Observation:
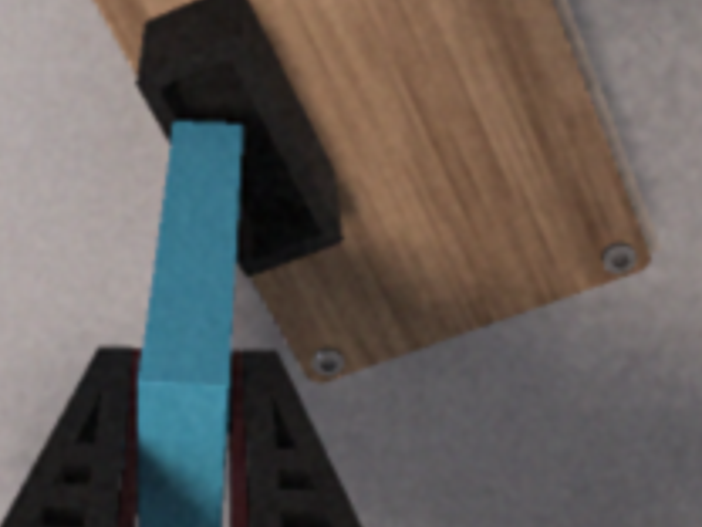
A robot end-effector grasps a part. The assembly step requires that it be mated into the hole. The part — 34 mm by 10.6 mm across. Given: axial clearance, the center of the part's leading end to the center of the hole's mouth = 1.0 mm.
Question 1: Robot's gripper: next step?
Swing the part's back end 2° to the near side, pivoting on its tip. Twist it 27° counterclockwise, as seen from its back end. Shift the part 6.0 mm right and 8.7 mm to the near side. Then guide it straight in.

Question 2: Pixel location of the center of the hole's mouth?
x=242, y=163

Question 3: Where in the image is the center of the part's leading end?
x=204, y=211

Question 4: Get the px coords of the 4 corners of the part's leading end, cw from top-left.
x=173, y=120, x=241, y=123, x=233, y=295, x=170, y=292

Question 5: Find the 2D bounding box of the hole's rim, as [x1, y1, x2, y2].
[158, 57, 322, 260]

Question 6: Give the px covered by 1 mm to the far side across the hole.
5.4

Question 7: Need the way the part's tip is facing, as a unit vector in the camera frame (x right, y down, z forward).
[0.04, -0.51, 0.86]

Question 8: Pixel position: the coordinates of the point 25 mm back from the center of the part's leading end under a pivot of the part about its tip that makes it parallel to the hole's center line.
x=201, y=308

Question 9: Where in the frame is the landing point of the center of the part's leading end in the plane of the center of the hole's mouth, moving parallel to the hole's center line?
x=205, y=208
